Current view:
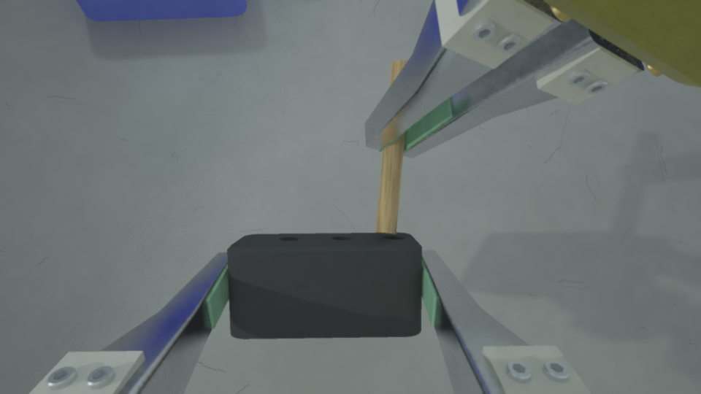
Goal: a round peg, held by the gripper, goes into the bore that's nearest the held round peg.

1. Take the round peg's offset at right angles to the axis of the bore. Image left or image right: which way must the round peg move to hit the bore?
Image right

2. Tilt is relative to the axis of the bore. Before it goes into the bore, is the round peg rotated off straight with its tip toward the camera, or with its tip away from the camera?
It's rotated with its tip toward the camera.

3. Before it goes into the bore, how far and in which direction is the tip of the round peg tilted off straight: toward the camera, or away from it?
13° toward the camera

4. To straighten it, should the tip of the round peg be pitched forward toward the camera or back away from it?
The tip should be pitched back away from the camera.

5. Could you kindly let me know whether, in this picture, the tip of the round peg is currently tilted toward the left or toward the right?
The tip is tilted toward the left.

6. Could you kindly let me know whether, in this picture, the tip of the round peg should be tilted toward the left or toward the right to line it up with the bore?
The tip should be tilted toward the right.

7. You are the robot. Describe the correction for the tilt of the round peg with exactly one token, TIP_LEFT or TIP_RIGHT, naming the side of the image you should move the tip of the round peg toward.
TIP_RIGHT
